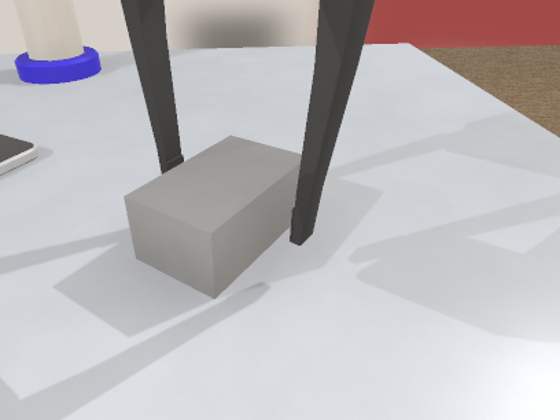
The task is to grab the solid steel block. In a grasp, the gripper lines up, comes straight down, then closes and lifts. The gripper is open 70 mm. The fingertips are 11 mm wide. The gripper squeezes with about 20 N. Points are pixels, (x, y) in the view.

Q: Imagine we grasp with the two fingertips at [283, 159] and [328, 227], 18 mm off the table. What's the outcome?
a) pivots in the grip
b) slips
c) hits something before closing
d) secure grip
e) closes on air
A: b
